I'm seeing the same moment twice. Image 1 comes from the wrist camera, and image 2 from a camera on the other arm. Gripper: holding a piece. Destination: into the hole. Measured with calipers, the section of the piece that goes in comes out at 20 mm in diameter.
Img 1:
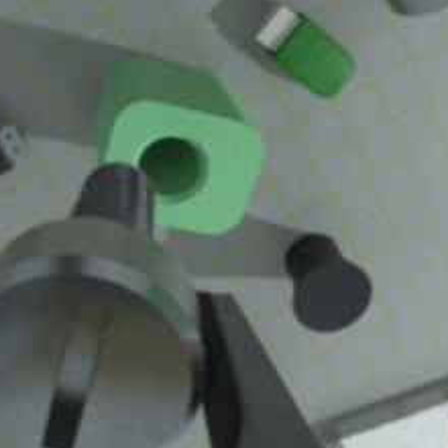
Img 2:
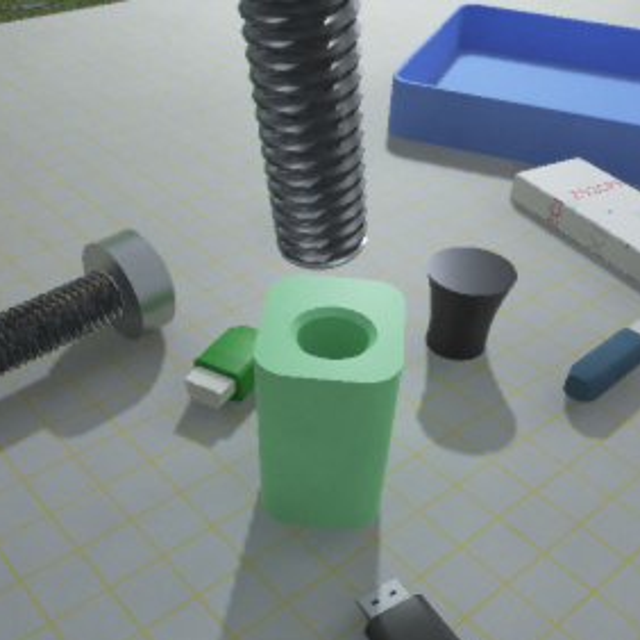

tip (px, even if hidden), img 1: [118, 196]
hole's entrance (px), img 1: [170, 169]
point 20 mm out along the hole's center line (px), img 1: [178, 196]
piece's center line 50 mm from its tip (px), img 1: [100, 269]
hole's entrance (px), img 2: [333, 332]
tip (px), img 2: [322, 242]
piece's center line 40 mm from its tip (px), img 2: [301, 23]
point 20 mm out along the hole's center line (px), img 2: [337, 262]
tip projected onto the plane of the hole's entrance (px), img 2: [317, 374]
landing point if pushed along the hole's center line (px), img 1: [112, 149]
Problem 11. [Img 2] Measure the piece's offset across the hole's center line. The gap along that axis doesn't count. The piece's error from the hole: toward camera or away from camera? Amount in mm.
Toward camera, 18.9 mm.
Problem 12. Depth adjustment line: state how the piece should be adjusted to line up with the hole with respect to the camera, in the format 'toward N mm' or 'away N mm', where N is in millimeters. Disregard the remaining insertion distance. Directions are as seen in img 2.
away 18.9 mm
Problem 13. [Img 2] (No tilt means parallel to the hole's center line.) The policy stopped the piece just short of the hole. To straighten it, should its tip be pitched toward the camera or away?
Its tip should be pitched toward the camera.
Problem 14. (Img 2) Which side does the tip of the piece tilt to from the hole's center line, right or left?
right
